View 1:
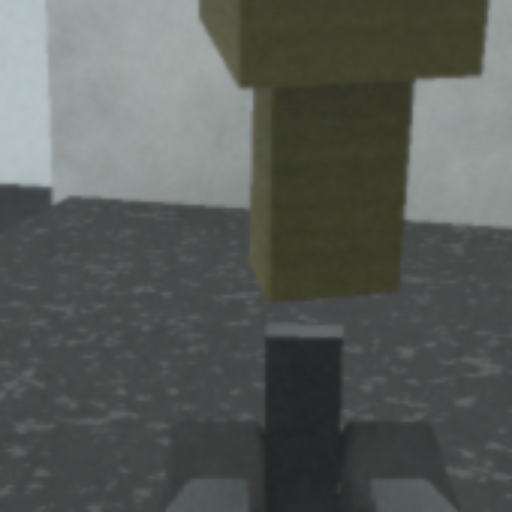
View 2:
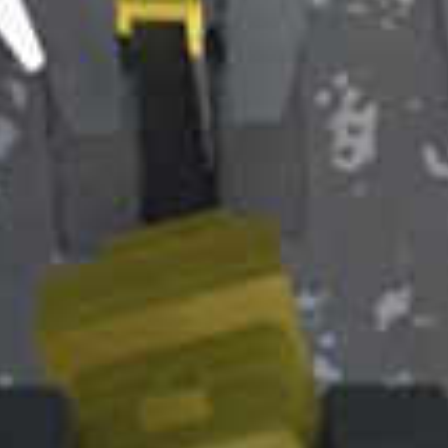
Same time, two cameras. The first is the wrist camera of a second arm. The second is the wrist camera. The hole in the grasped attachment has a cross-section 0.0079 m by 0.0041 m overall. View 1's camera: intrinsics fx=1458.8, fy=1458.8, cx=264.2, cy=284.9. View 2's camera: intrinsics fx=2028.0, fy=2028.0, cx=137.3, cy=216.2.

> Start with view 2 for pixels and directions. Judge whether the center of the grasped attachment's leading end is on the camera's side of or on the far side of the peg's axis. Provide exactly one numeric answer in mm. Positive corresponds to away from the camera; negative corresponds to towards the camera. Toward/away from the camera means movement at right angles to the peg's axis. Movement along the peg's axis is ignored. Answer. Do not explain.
-7.3
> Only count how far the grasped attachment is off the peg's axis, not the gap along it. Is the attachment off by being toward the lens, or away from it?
Toward the lens, 7.3 mm.
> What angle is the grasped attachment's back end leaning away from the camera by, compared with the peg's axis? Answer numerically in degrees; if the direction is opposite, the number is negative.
-11
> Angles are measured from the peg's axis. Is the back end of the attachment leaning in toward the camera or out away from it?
toward
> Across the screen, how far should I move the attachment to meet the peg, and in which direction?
1.0 mm to the right
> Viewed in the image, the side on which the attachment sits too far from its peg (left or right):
Left
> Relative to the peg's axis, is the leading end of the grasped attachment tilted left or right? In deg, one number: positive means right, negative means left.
0
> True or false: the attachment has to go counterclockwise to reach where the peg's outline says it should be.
False.
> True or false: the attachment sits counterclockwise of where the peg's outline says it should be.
True.
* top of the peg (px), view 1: x=304, y=330
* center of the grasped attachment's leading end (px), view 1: x=322, y=276
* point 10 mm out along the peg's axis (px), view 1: x=306, y=234
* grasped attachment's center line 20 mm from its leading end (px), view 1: x=332, y=74
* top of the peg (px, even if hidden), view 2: x=189, y=288
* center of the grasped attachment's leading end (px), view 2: x=176, y=264
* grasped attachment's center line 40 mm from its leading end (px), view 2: x=191, y=418
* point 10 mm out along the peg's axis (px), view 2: x=196, y=338
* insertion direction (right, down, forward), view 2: [-0.04, -0.46, 0.89]
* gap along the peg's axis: 7.7 mm
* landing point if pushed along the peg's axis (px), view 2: x=172, y=227
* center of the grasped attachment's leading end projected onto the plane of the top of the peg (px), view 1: x=321, y=354
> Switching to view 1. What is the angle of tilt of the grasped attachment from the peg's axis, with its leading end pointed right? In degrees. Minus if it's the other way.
-1
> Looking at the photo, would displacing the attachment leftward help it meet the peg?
Yes
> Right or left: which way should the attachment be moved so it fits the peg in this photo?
left
